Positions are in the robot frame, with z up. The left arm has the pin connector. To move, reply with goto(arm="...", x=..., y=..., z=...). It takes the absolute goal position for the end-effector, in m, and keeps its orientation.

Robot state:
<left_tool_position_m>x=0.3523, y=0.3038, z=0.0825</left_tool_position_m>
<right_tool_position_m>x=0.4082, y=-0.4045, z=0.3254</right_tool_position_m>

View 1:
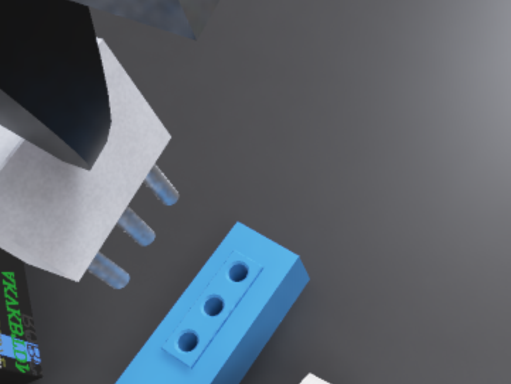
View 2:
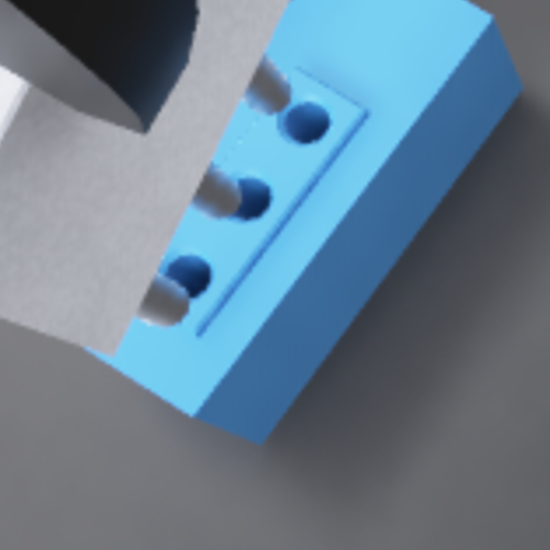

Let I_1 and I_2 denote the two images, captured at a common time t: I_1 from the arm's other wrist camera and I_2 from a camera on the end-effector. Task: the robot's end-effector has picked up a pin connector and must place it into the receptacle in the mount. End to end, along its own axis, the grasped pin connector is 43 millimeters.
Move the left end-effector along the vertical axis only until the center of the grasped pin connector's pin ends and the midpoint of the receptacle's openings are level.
goto(arm="left", x=0.3523, y=0.3038, z=0.0572)

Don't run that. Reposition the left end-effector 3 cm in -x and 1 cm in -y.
goto(arm="left", x=0.3223, y=0.2938, z=0.0825)
